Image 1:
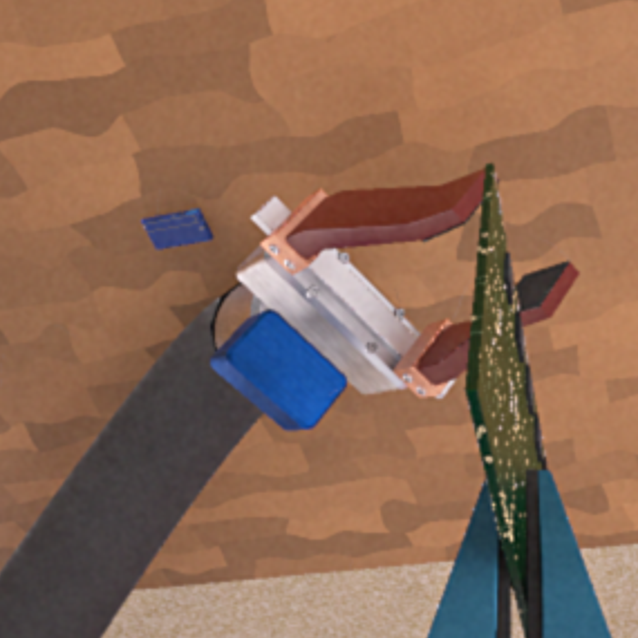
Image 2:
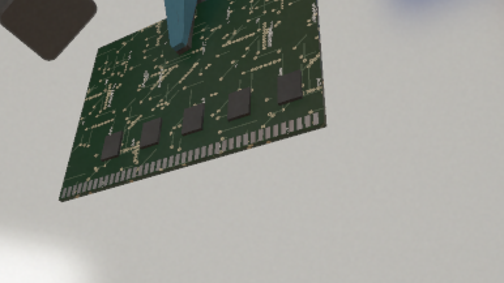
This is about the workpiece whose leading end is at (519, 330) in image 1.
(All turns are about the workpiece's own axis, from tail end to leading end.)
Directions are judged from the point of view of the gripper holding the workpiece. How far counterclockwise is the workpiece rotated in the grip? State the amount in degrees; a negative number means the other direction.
+8
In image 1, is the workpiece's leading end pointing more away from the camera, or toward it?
away
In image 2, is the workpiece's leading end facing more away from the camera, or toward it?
toward
